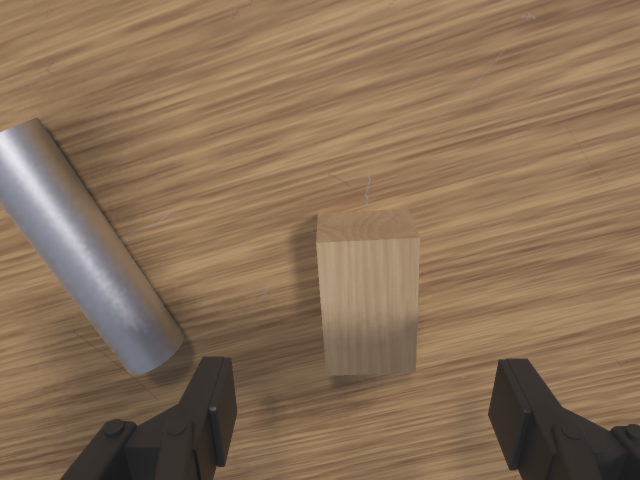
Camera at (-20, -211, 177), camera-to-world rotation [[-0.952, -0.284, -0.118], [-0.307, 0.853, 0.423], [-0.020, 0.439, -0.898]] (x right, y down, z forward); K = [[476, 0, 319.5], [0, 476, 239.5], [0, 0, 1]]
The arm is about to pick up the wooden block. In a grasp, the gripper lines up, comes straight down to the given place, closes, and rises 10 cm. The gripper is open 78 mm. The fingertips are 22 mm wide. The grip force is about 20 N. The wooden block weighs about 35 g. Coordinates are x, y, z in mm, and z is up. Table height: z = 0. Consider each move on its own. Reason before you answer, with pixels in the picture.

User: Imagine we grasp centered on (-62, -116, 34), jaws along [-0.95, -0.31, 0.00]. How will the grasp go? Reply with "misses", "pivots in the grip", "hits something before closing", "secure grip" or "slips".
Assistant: Open fingertips: (250, 322) and (465, 323)
Their height above the table: 34 mm
Way in: clear.
Between the pads: nothing. They close 8 mm short of it.
Answer: misses

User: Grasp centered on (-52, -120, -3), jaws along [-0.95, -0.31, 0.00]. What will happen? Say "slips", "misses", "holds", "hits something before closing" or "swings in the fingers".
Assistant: Open fingertips: (243, 257) and (425, 258)
Their height above the table: -3 mm
Way in: a finger hits the table at (433, 239).
Answer: hits something before closing

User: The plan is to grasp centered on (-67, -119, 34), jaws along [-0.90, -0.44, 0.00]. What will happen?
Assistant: Open fingertips: (269, 330) and (483, 307)
Their height above the table: 34 mm
Way in: clear.
Between the pads: nothing. They close 7 mm short of it.
Answer: The fingers miss it, and close on air.

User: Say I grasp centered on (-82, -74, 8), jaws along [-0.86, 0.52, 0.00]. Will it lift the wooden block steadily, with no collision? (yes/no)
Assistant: Open fingertips: (308, 317) and (416, 419)
Their height above the table: 8 mm
Way in: a finger hits the wooden block at (322, 331).
Answer: no

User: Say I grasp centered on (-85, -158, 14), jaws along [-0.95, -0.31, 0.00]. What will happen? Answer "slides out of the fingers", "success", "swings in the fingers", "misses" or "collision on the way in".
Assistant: Open fingertips: (347, 218) and (559, 218)
Their height above the table: 14 mm
Way in: a finger hits the wooden block at (342, 258).
Answer: collision on the way in
